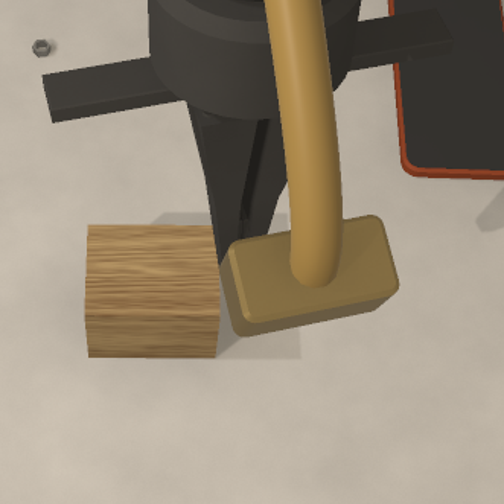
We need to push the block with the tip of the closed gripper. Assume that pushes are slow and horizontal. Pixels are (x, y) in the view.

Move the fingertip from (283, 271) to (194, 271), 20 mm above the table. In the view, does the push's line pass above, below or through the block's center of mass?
Above it

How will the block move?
It slides, and turns counterclockwise by about 15° (seen from above).
